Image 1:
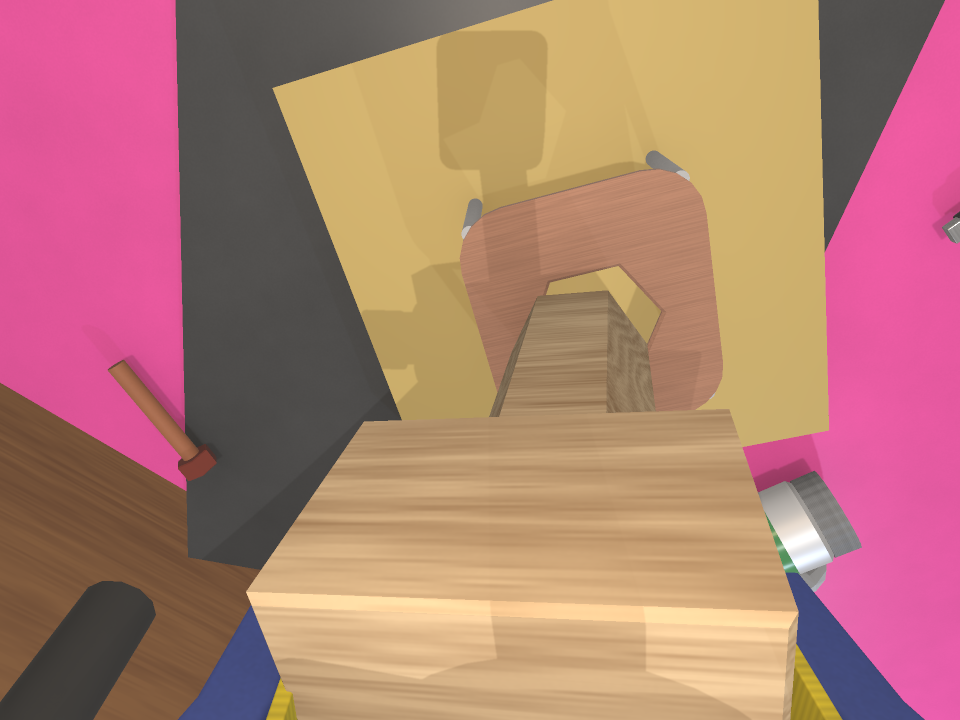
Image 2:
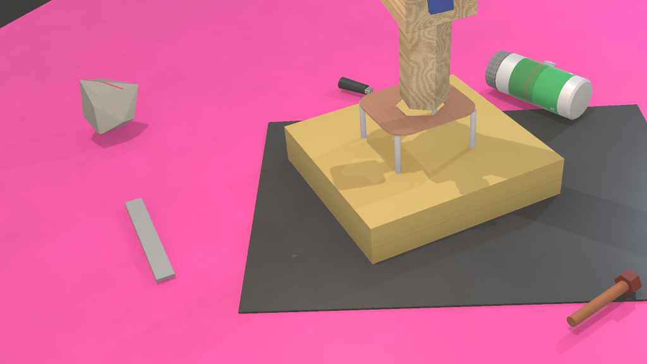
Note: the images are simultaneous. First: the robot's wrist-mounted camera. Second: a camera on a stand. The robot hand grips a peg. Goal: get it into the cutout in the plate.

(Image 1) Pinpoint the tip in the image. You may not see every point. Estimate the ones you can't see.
(577, 346)

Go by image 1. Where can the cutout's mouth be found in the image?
(595, 328)

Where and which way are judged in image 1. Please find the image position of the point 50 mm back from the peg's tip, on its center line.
(567, 436)

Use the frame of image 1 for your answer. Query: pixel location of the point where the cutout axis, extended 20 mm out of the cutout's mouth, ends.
(604, 357)

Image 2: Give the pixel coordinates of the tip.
(424, 97)

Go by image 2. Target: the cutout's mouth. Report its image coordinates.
(419, 103)

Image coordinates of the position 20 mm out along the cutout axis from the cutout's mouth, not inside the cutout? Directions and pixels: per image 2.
(419, 82)

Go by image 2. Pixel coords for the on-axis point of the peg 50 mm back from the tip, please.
(424, 46)

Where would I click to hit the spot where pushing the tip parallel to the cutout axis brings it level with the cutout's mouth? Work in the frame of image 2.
(424, 106)

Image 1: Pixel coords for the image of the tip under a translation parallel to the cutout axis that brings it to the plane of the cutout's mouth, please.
(574, 333)

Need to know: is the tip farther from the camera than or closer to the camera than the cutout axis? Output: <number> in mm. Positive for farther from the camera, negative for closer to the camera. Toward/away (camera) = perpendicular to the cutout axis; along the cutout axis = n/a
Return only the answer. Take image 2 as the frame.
-5.6

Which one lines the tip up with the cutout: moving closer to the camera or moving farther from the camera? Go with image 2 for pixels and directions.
farther

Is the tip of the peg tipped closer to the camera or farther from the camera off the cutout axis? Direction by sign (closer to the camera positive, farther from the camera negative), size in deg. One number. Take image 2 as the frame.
-9

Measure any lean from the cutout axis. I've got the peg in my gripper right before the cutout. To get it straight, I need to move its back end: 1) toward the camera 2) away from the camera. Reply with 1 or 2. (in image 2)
2

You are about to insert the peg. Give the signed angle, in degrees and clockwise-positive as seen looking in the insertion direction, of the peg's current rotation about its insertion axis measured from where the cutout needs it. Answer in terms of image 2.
+6°

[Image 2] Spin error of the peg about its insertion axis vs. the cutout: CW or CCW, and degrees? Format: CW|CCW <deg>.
CW 6

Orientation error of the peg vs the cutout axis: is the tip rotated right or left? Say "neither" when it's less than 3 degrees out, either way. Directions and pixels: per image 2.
neither

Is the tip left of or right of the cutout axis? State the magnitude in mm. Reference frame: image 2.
right, 3.4 mm

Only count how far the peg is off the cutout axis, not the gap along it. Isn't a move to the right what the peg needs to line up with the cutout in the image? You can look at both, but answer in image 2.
No
